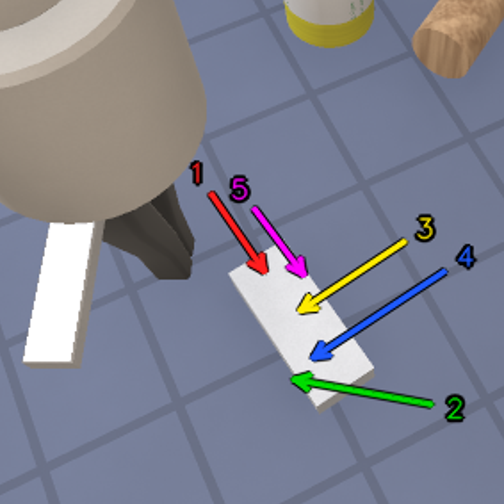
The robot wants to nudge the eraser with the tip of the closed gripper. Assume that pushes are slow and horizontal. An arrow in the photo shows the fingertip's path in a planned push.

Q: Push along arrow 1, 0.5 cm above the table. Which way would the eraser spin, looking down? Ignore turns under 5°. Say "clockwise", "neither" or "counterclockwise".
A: neither
